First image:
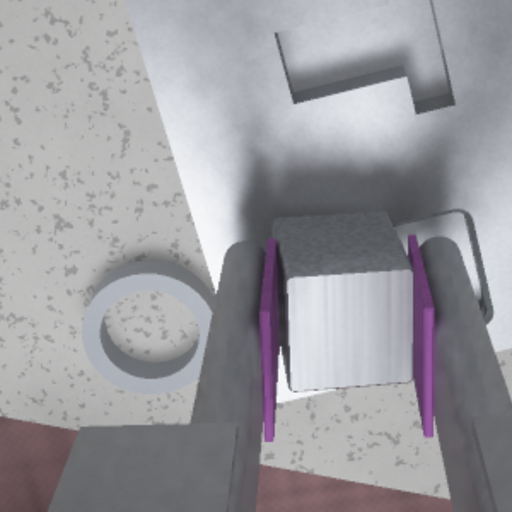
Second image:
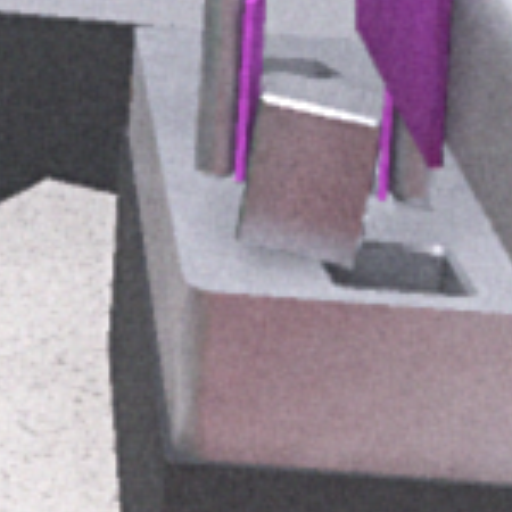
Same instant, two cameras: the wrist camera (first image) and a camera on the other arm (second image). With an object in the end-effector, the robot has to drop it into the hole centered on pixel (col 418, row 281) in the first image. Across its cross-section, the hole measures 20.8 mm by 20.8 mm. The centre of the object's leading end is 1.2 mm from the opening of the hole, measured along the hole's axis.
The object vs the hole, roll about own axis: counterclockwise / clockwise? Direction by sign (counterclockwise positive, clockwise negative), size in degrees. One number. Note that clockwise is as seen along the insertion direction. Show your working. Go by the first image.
Across its leading end, its midline runs from (276, 271) to (385, 263)
Matched to the hole, that would run from (277, 282) to (383, 252)
So it's rolled about 13° clockwise
Answer: -13
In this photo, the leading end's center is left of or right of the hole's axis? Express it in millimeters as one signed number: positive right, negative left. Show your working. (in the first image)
Leading end at (331, 267), hole at (418, 281)
Gap along the axis ≈ 1.2 mm
Pushed straight in, it lands at (330, 264)
Its miss has a component of 84.1 px left
Scale that way ≈ 5.86 px/mm
Offset = 84.1 / 5.86 = 14.4 mm
Answer: -14.4
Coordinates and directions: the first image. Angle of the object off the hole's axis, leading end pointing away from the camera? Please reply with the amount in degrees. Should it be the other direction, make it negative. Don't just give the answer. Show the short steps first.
If it were straight, the object would be seen about 25° from end-on
It's seen about 24° from end-on
Its back end leans 25 - 24 = 1° toward the camera, so its leading end points away from the camera
Answer: 1
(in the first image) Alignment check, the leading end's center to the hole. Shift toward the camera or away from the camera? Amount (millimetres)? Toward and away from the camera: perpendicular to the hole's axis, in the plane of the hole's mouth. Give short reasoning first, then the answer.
The first image: leading end at (331, 267), hole at (418, 281)
The second image: leading end at (300, 237), hole at (392, 266)
Let g be the gap along the axis, d the offset away from the first image's camera, and s the offset to the right in the first image
s ≈ -14.3 mm
In the first image it looks -5.5 mm out along the axis: 0.44 g + 0.9 d + 0.07 s = -5.5
In the second image it looks 2.4 mm out along the axis: 0.95 g - 0.32 d + 0.04 s = 2.4
Solving: g = 1.2 mm, d = -5.6 mm
Answer: away, 5.6 mm
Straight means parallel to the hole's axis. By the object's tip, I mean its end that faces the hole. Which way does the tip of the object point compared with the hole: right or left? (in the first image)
Left
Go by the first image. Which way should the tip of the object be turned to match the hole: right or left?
Right
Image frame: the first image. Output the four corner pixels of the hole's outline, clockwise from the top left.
(344, 241), (465, 212), (489, 320), (373, 347)
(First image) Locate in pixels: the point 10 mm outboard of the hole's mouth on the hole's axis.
(424, 307)
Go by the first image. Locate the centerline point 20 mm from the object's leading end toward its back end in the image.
(347, 319)
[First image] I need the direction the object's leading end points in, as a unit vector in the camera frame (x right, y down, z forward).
[-0.13, -0.30, 0.94]
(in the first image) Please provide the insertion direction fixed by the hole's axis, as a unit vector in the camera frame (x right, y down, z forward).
[-0.04, -0.32, 0.95]
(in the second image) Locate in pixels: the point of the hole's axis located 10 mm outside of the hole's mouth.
(397, 204)
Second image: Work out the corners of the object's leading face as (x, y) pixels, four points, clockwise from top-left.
(250, 207), (361, 234), (354, 270), (236, 240)
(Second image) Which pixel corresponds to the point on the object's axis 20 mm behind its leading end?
(321, 118)
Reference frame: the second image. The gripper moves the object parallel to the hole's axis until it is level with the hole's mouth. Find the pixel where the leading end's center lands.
(299, 245)
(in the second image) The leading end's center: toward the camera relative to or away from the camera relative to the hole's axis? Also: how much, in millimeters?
away, 4.3 mm
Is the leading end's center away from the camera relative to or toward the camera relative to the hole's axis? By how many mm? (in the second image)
away, 4.3 mm
